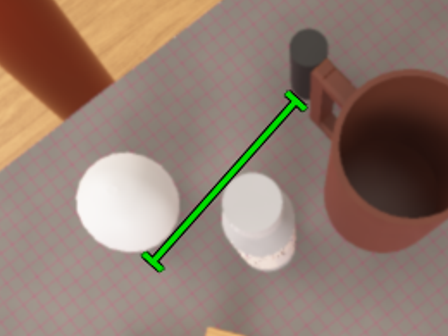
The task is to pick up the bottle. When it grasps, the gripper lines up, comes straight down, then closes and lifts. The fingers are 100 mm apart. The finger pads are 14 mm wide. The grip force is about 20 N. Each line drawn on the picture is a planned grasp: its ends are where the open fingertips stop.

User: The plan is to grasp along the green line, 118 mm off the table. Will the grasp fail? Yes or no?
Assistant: Yes
